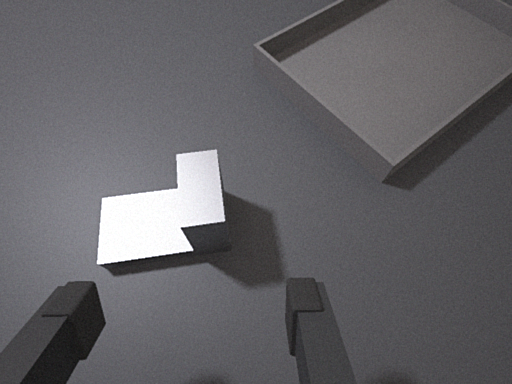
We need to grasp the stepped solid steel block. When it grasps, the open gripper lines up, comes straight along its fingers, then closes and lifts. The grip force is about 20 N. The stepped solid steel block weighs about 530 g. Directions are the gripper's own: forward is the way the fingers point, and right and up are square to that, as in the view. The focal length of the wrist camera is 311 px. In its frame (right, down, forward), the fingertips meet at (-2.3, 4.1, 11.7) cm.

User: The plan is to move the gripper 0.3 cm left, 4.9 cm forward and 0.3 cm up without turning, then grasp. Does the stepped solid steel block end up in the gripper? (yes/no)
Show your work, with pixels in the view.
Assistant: Open fingertips: (136, 230) and (270, 228)
Their height above the table: 3.3 cm
Way in: clear.
The fingers overlap it by 1.3 cm from their tips.
Width at the pads: 2.1 cm
Once gripped, the pads press on it head-on.
Weight: about 530 g
Center of mass: (183, 214)
The pads can hold that.
Answer: yes

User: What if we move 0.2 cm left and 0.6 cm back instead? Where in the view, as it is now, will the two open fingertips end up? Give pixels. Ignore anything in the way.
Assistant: (88, 316) and (282, 312)

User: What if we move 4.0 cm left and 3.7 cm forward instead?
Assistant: (51, 249) and (194, 247)

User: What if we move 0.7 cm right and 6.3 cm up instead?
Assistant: (81, 135) and (313, 132)

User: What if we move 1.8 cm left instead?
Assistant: (54, 304) and (238, 300)

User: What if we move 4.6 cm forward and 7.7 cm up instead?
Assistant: (113, 79) and (279, 78)

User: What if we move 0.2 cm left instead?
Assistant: (97, 303) and (280, 300)
